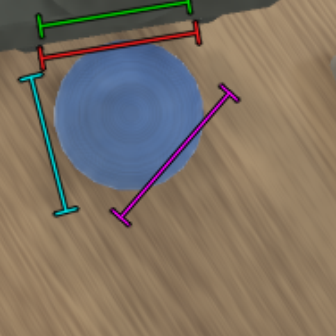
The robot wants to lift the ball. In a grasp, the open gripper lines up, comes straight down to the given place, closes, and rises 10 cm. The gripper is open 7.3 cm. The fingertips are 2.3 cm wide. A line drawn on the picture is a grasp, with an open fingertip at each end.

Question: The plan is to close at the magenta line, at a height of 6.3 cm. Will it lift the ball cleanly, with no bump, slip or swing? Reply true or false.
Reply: false
